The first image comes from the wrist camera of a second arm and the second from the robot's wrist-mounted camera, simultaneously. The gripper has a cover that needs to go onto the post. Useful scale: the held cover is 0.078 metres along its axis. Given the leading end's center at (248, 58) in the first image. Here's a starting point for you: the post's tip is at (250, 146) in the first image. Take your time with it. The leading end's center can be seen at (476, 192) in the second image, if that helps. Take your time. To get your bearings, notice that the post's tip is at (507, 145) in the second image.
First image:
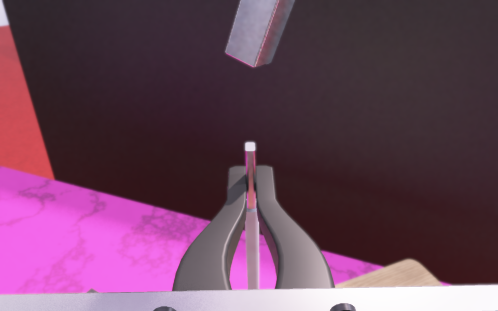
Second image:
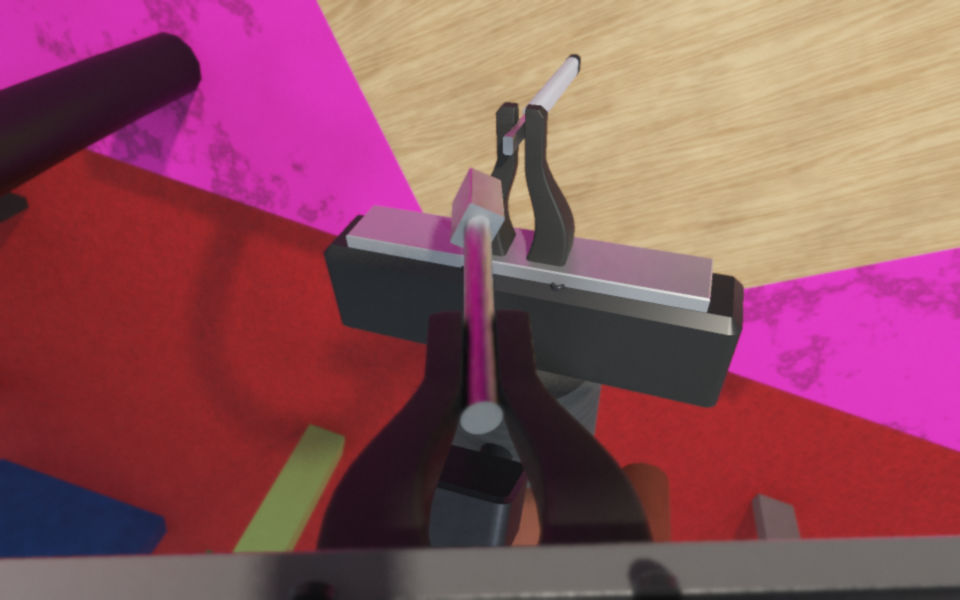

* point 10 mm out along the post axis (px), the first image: (249, 118)
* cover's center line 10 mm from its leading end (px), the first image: (261, 20)
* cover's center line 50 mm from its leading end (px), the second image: (479, 309)
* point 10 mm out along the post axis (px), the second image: (497, 158)
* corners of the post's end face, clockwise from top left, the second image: (502, 135), (513, 137), (512, 155), (502, 154)
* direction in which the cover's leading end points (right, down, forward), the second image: [-0.02, -0.61, 0.79]
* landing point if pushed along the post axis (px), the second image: (508, 151)
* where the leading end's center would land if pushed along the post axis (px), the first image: (250, 149)
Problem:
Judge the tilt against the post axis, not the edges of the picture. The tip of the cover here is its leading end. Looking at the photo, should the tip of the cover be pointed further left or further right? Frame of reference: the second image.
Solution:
It should be pointed further right.
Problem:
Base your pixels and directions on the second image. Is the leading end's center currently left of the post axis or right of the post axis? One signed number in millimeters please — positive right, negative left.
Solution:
0.2
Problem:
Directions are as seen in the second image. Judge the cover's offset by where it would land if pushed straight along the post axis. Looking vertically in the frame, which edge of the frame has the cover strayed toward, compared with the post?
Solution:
The bottom edge
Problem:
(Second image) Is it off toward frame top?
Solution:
No
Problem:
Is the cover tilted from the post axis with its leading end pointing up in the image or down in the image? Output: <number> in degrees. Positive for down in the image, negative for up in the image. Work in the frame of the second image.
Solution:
0
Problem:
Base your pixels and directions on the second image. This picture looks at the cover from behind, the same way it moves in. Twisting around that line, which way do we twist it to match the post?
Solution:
Counterclockwise.
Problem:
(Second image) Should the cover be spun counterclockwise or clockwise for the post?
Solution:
Counterclockwise
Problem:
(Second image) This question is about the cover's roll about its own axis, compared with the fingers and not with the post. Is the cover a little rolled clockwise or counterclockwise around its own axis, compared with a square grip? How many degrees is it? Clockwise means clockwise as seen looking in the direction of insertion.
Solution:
clockwise, 27 degrees
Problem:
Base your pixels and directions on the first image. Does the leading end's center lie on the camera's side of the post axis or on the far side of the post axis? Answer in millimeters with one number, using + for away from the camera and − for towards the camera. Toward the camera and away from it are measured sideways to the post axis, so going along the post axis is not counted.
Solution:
-1.9
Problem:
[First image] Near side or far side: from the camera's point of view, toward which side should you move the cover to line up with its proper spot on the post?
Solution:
Far side
